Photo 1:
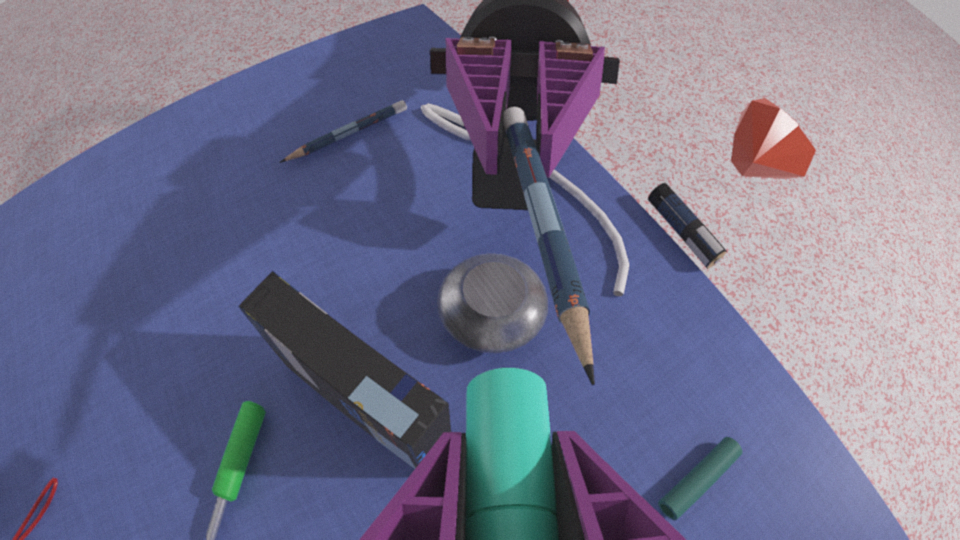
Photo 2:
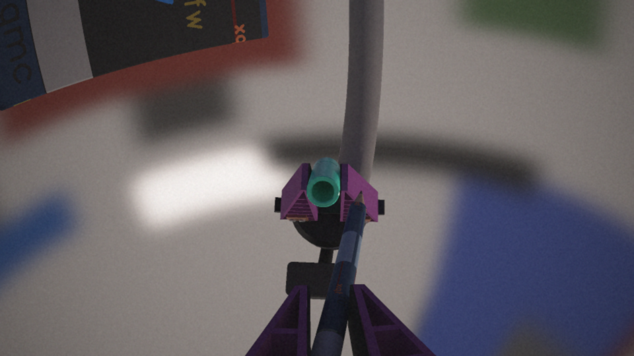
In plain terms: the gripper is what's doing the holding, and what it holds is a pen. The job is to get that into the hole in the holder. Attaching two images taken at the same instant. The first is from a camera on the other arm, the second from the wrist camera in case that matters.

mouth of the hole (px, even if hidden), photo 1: (506, 389)
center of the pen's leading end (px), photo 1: (593, 384)
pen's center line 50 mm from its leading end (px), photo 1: (548, 228)
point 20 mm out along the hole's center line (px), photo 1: (503, 321)
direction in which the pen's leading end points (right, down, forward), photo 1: [0.13, 0.76, -0.64]
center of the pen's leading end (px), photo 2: (361, 191)
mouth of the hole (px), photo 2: (322, 191)
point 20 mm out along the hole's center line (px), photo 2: (320, 206)
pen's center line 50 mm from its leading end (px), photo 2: (350, 245)
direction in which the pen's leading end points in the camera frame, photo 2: [0.20, -0.39, 0.90]
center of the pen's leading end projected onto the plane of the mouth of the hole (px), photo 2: (361, 190)
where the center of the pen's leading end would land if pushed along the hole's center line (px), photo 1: (594, 389)
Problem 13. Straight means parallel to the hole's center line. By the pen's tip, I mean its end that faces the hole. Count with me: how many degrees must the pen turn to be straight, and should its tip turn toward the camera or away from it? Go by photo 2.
6 degrees, away from the camera.
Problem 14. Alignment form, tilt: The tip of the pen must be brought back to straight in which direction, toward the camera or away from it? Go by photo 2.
The tip must be brought back 6° away from the camera.
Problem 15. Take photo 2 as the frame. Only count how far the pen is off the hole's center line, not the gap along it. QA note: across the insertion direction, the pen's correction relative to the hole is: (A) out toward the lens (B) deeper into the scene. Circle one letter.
B
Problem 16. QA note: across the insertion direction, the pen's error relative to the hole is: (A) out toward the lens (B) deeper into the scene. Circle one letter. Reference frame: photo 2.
A
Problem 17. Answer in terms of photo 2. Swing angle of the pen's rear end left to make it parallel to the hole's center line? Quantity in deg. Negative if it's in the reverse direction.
-7
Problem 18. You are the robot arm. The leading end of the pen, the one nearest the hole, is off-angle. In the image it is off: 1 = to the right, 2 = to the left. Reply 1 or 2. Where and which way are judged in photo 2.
1
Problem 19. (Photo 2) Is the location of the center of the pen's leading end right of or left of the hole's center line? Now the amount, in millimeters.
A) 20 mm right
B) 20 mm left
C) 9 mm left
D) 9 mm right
A
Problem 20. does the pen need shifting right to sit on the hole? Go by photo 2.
no
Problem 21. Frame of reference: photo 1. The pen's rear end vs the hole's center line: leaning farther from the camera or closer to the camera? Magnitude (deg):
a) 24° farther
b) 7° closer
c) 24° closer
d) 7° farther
b
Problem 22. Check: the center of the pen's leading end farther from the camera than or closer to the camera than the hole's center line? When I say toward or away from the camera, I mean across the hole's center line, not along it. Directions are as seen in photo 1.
farther
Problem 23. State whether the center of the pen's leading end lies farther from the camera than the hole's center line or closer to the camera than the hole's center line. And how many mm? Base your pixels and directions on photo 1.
farther, 5 mm
